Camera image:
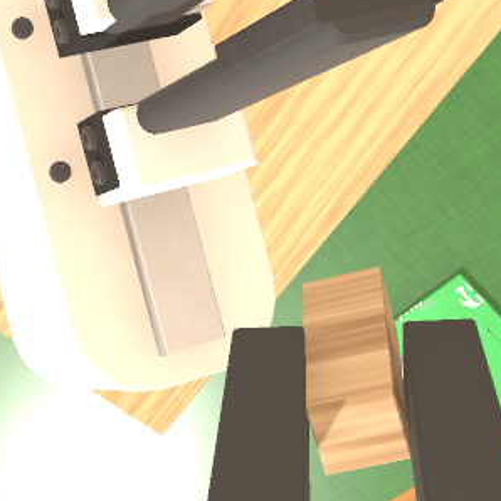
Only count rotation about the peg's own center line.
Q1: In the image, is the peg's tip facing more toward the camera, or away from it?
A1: away
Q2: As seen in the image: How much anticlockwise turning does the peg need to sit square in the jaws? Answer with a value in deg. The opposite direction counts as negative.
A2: -12
